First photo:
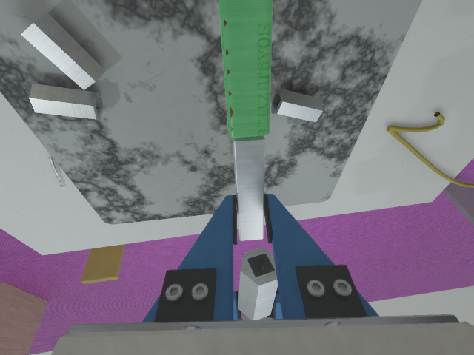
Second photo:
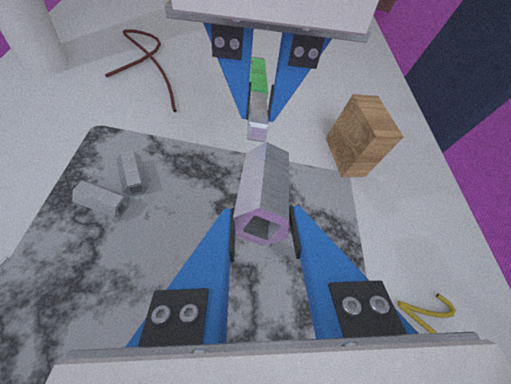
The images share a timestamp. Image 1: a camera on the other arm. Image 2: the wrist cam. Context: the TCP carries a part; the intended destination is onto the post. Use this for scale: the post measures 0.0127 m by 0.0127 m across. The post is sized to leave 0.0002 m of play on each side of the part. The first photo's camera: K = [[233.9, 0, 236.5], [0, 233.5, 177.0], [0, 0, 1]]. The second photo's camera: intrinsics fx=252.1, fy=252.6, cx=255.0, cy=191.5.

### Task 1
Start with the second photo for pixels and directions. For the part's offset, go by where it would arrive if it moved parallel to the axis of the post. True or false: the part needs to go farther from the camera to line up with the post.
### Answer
False
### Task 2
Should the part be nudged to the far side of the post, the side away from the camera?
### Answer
No
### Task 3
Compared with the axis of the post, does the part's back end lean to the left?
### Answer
yes
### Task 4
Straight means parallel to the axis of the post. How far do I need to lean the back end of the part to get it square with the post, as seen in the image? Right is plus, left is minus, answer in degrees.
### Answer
5°
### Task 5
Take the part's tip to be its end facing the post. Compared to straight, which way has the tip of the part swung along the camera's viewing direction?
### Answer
Toward the camera
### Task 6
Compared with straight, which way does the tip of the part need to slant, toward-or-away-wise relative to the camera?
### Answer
Away from the camera
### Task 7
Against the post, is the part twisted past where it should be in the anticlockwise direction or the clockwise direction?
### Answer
clockwise
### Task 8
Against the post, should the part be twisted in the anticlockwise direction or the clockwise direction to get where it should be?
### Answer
anticlockwise
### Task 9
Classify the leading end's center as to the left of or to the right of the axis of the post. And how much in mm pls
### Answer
right, 5.6 mm
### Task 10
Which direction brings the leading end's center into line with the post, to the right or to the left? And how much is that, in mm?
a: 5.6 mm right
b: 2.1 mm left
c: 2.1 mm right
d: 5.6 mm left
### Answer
d
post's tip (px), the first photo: (250, 233)
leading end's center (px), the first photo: (260, 264)
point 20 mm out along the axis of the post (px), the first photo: (251, 258)
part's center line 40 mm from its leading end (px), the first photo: (255, 297)
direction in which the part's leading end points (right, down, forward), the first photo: [0.03, -0.81, -0.59]
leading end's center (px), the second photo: (267, 161)
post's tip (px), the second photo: (257, 133)
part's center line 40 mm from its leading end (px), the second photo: (262, 216)
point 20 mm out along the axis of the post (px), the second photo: (257, 150)
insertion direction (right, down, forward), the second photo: [0.00, -0.66, 0.75]
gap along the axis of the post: 28.2 mm
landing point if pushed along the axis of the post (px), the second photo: (266, 137)
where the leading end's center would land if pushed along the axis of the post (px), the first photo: (261, 231)
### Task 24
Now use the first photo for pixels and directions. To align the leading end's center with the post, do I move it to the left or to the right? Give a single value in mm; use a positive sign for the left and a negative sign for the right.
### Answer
+5.8
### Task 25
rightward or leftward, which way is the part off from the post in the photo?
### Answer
rightward
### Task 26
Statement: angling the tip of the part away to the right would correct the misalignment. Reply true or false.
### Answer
false
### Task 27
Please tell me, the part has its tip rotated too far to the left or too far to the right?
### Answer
Too far to the right.
